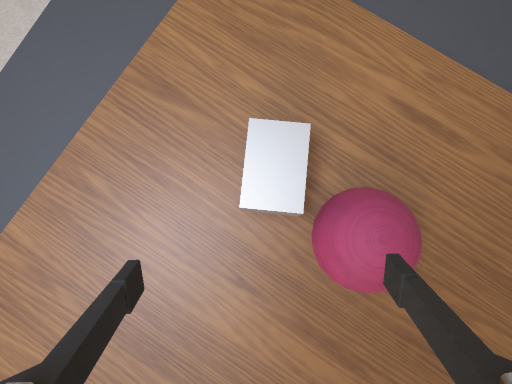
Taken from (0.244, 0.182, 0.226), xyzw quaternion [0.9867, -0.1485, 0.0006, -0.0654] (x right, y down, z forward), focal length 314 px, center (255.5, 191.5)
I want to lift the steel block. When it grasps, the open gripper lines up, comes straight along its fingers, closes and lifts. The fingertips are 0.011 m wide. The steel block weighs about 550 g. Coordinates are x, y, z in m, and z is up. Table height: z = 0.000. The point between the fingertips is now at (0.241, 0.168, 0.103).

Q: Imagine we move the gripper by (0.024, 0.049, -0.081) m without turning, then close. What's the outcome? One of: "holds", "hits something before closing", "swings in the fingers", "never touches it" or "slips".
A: holds

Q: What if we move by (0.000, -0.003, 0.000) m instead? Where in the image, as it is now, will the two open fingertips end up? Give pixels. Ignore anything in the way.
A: (144, 283) and (387, 277)

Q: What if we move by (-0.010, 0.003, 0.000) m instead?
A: (115, 273) and (355, 267)

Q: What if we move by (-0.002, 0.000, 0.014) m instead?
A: (121, 282) and (395, 275)

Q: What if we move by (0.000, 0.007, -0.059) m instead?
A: (178, 249) and (339, 245)

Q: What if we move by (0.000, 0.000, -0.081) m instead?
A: (190, 258) and (334, 254)

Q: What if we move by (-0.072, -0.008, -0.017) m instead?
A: (2, 336) and (215, 331)

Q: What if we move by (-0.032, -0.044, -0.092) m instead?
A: (165, 336) and (306, 333)

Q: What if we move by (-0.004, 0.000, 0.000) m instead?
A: (132, 278) and (373, 272)
